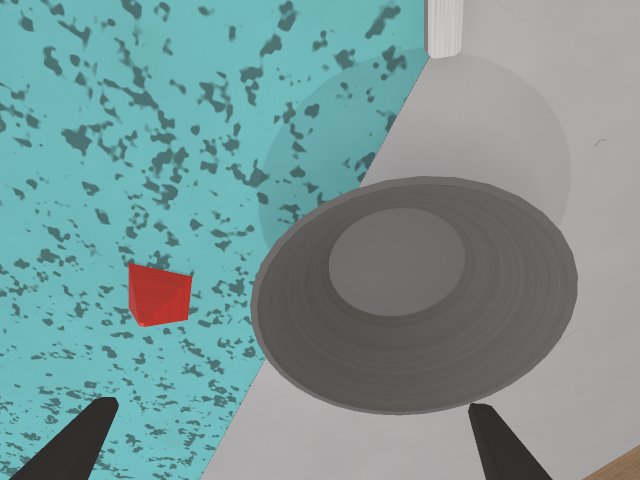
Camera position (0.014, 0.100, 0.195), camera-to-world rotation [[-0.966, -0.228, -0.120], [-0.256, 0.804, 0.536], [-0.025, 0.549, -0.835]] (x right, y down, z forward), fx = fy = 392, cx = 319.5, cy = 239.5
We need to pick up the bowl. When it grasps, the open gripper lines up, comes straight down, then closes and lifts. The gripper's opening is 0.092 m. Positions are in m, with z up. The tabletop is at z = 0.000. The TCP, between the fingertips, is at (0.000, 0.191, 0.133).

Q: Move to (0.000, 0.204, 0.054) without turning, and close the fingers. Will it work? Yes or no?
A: No

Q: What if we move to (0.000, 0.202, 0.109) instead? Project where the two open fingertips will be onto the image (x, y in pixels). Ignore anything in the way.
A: (151, 354) and (432, 357)

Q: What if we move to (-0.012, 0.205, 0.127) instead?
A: (167, 417) and (477, 423)

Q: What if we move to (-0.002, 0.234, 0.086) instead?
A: (174, 361) and (392, 364)
